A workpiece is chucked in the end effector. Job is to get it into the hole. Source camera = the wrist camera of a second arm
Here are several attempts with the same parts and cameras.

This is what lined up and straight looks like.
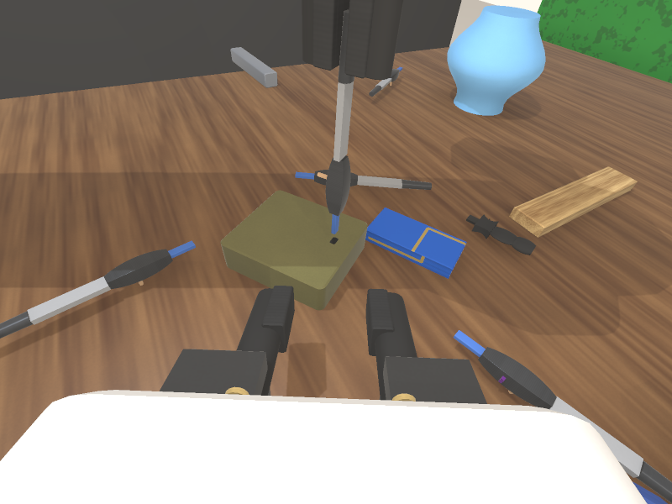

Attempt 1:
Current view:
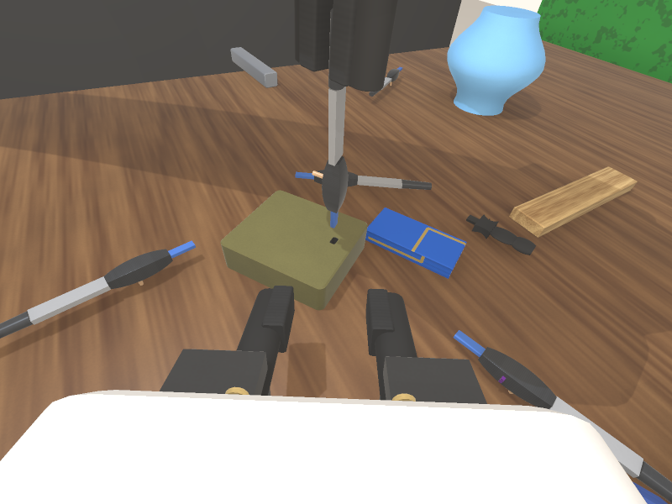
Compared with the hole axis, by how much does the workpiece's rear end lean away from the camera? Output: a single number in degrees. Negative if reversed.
-12
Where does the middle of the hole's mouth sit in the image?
(334, 240)
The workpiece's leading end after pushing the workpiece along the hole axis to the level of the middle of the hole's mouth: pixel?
(332, 242)

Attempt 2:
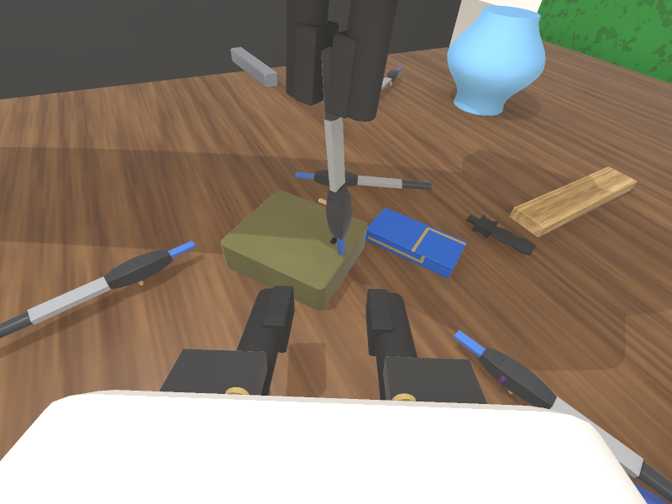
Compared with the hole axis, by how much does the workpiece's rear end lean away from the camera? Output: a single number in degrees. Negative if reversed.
-4
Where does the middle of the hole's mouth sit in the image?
(334, 240)
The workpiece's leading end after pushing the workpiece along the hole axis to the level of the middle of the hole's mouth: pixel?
(341, 252)

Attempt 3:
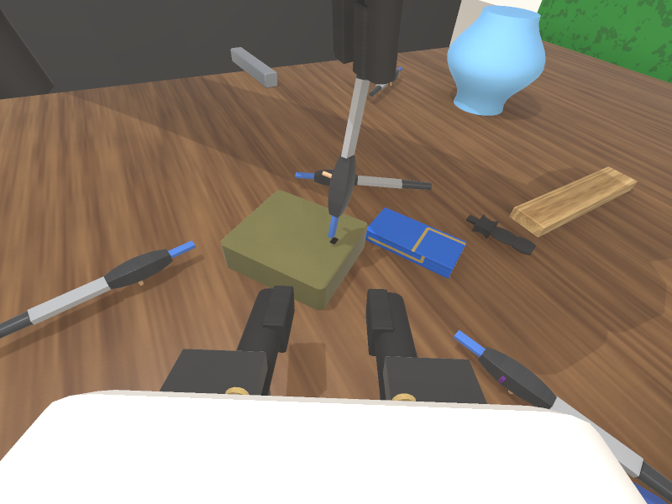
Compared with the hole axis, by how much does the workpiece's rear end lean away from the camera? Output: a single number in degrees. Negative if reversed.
10
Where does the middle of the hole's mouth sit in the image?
(334, 240)
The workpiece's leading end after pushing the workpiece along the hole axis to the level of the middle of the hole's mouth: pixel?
(330, 244)

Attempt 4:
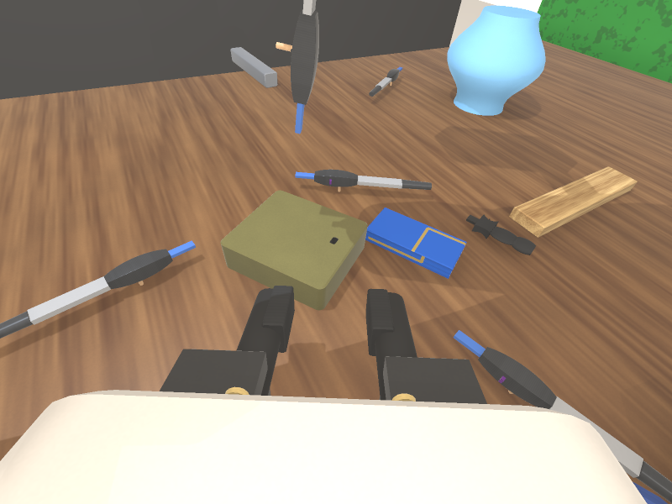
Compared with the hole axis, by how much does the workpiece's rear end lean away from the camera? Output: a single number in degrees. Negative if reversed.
-3
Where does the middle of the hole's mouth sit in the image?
(334, 240)
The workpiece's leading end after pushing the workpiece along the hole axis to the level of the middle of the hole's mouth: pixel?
(300, 227)

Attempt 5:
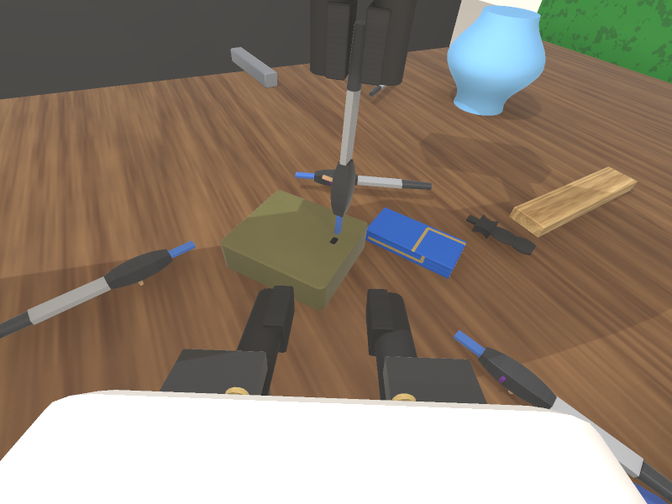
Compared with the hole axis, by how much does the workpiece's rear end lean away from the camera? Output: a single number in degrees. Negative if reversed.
-1
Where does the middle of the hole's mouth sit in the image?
(334, 240)
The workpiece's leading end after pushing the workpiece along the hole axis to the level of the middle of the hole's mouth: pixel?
(337, 236)

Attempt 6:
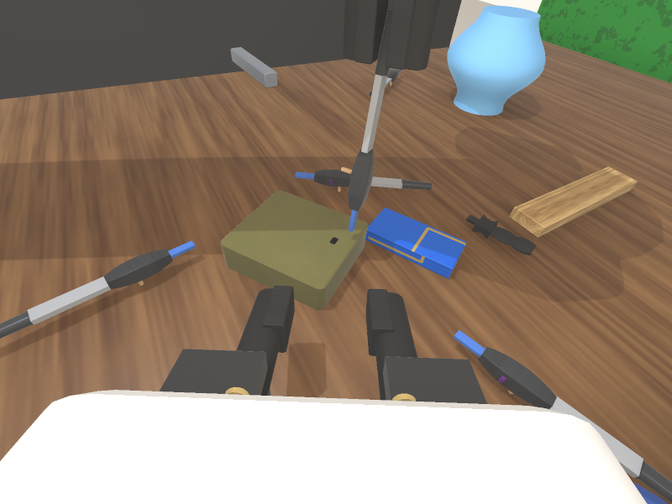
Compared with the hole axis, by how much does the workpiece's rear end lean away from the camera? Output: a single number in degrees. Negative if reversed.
9
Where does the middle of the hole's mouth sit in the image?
(334, 240)
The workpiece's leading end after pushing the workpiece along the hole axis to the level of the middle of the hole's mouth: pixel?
(350, 237)

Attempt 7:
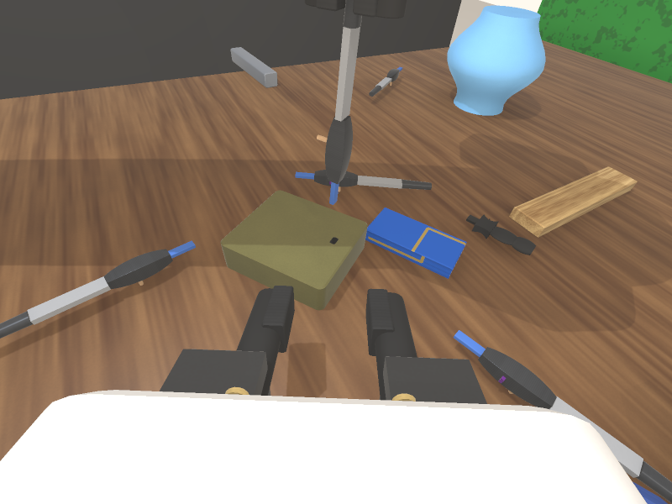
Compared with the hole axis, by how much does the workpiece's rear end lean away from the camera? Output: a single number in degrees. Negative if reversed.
-2
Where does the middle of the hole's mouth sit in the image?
(334, 240)
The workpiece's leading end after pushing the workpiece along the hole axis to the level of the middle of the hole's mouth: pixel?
(331, 236)
